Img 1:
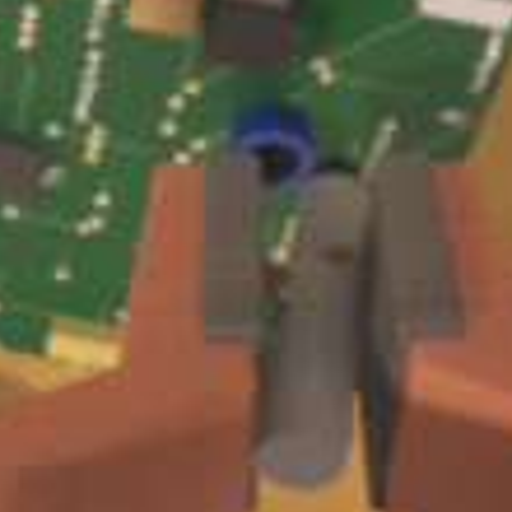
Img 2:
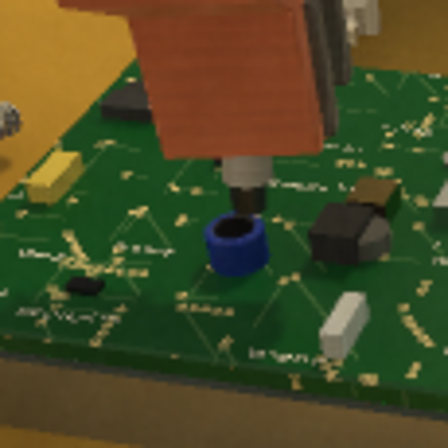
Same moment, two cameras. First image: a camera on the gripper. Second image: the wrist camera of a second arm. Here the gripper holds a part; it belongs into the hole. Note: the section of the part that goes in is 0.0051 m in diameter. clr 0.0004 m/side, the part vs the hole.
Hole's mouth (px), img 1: [271, 165]
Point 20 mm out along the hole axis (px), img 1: [279, 299]
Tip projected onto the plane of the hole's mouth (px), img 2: [257, 249]
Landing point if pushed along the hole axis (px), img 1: [331, 131]
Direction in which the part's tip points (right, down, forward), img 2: [-0.05, 0.88, 0.46]
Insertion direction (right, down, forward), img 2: [0.03, 0.81, 0.59]
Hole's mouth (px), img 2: [233, 227]
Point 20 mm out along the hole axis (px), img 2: [210, 111]
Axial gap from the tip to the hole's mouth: 7.4 mm
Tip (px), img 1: [336, 176]

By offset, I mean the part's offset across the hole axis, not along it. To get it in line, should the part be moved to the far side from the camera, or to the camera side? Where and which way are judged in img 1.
To the far side from the camera, 3.9 mm.

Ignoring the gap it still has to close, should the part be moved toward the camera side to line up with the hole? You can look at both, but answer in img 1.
No

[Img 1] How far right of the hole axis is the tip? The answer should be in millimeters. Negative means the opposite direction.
6.5

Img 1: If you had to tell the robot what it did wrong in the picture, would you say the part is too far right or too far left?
I'd say it's too far right.
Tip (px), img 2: [249, 208]

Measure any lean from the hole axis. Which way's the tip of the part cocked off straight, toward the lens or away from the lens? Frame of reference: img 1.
Away

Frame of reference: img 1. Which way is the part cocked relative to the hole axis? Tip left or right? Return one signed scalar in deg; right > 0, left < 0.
8
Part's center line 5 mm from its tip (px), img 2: [247, 176]
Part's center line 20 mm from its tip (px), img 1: [320, 306]

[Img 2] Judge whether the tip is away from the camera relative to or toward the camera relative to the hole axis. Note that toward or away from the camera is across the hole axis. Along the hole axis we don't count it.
Toward

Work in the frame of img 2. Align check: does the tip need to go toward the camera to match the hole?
No
